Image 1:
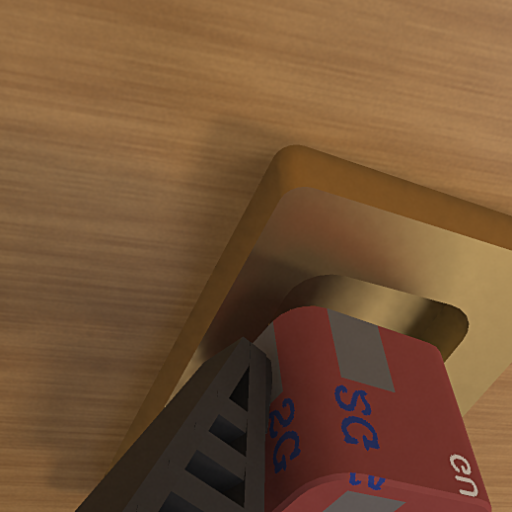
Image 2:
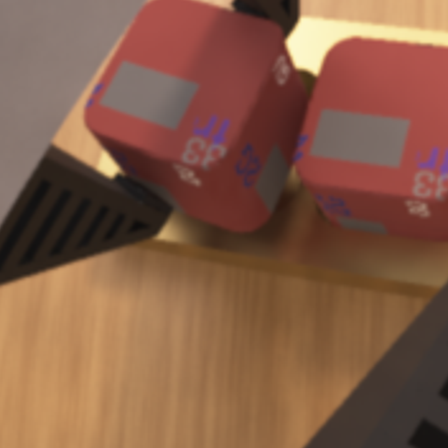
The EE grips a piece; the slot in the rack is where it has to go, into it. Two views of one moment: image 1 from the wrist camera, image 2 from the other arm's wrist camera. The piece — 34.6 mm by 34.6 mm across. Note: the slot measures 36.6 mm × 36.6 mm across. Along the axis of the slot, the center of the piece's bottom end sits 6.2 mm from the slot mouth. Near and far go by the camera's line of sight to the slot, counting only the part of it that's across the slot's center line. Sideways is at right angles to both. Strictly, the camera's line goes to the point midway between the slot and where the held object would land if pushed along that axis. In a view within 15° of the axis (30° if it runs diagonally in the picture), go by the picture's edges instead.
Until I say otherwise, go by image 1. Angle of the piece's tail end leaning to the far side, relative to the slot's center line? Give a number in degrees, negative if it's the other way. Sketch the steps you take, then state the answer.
If it were straight, the piece would be seen about 52° from end-on
It's seen about 56° from end-on
Its tail end leans 56 - 52 = 4° to the far side, so its leading end points to the near side
So: +4
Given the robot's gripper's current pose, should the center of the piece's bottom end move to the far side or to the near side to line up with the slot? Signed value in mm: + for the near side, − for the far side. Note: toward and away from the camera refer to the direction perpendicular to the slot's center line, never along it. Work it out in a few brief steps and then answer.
Image 1: leading end at (320,381), slot at (350,358)
Image 2: leading end at (223,147), slot at (237,132)
Let g be the gap along the axis, d the offset away from image 1's camera, and s the offset to the right in image 1
s ≈ -6.1 mm
In image 1 it looks 2.9 mm out along the axis: 0.77 g + 0.63 d + 0.02 s = 2.9
In image 2 it looks -4.4 mm across the axis (right is positive): 0.96 d + 0.27 s = -4.4
Solving: g = 6.3 mm, d = -2.9 mm
So: -2.9
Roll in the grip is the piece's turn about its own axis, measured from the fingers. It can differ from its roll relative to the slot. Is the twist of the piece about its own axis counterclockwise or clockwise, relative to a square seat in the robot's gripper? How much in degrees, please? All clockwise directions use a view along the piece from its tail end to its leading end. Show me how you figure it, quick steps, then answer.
Across its leading end, its midline runs from (239,358) to (392,401)
Square in the fingers, that would run from (256,344) to (376,413)
So it's rolled about 15° counterclockwise
So: Counterclockwise, 15°
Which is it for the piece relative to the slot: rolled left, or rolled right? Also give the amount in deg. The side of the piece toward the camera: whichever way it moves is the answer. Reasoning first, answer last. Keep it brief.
Across its leading end, its midline runs from (239,358) to (392,401)
Matched to the slot, that would run from (233,367) to (399,394)
So it's rolled about 8° right
So: Right, 8°
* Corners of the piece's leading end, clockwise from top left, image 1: (295,297), (450,350), (341,447), (190,412)
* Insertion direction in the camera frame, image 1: [-0.15, -0.63, 0.76]
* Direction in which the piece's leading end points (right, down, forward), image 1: [-0.17, -0.67, 0.72]
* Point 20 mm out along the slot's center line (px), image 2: (206,90)
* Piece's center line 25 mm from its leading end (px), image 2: (188,88)
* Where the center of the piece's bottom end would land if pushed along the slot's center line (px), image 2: (233,159)
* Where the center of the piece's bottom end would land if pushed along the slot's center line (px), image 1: (316,354)
